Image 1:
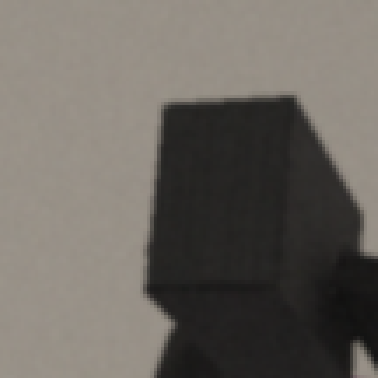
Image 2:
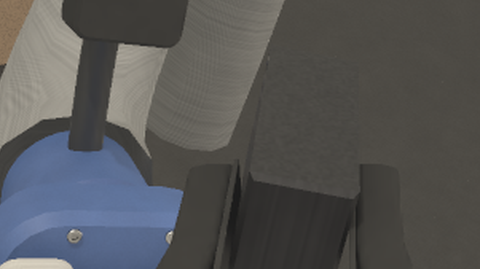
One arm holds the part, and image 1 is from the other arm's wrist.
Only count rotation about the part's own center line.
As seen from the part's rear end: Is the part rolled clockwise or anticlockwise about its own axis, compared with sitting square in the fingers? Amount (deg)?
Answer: Clockwise, 12.9°

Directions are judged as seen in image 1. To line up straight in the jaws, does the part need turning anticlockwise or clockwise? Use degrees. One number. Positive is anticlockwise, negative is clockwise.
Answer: -12.9

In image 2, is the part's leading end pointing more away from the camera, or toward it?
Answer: Away
